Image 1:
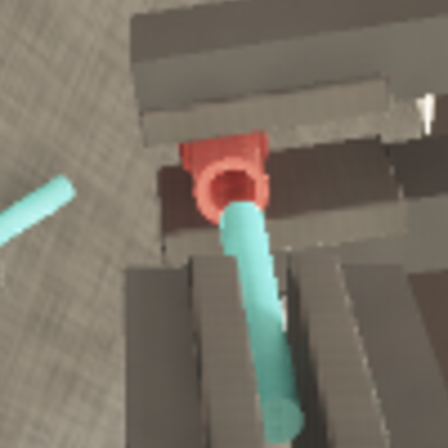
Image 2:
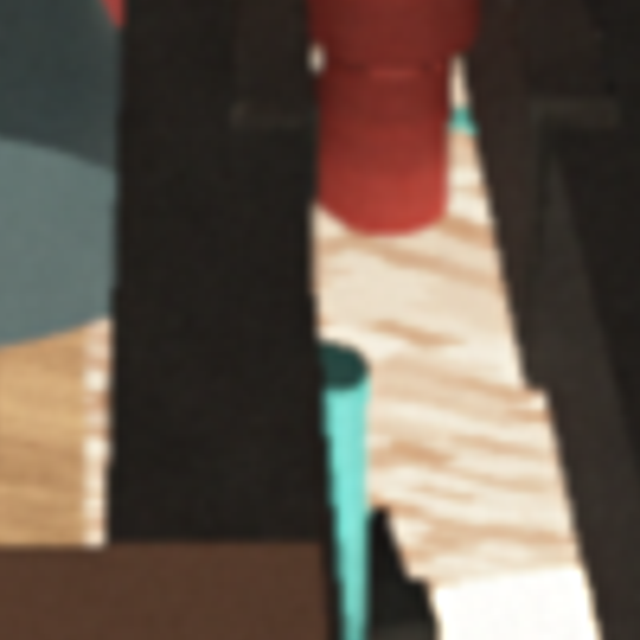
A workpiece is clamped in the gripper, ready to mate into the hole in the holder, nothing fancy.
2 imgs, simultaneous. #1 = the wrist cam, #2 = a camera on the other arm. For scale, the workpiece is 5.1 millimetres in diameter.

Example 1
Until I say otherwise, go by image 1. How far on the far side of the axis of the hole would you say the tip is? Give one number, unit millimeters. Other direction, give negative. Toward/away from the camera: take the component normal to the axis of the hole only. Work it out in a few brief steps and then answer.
Image 1: tip at [241, 220], hole at [232, 192]
Image 2: tip at [333, 366], hole at [382, 193]
Let g be the gap along the axis, d the offset away from image 1's camera, and s the offset to the right in image 1
s ≈ 0.5 mm
In image 1 it looks 3.3 mm out along the axis: 0.46 g + 0.89 d = 3.3
In image 2 it looks 11.0 mm out along the axis: 0.81 g - 0.05 d + 0.59 s = 11.0
Solving: g = 13.0 mm, d = -3.0 mm
So: -3.0
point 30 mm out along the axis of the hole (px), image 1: [256, 323]
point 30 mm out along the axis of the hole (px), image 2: [373, 570]
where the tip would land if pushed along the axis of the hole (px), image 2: [337, 197]
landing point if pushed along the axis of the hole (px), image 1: [231, 169]
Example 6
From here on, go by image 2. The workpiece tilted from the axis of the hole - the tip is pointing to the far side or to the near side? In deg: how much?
0 deg
